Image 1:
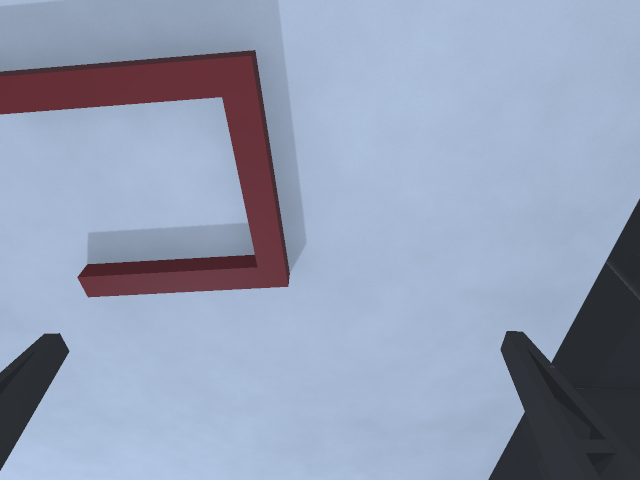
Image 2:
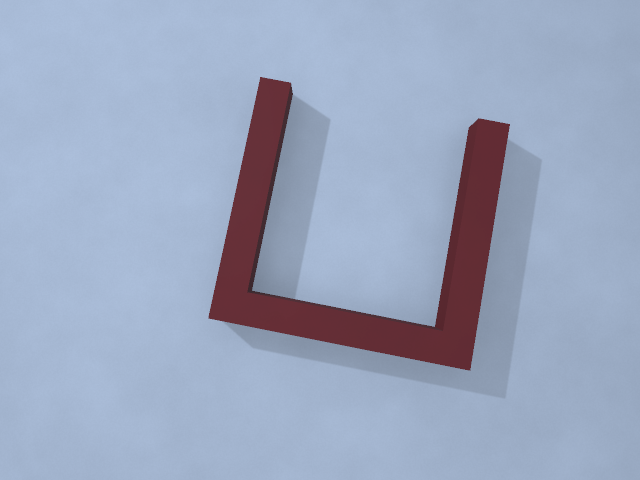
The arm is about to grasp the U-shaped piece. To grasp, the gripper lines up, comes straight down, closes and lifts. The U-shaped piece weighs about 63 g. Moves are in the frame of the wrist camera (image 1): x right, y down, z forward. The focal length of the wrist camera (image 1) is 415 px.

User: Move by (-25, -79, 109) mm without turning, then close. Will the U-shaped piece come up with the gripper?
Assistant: Yes.
